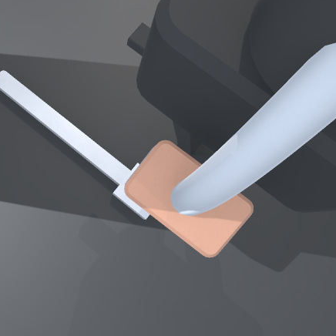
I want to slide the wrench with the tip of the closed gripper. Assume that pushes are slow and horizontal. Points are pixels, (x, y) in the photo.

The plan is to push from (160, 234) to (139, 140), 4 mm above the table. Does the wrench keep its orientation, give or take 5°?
No

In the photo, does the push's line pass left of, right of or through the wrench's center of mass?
Right of it

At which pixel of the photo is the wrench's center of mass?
(82, 144)
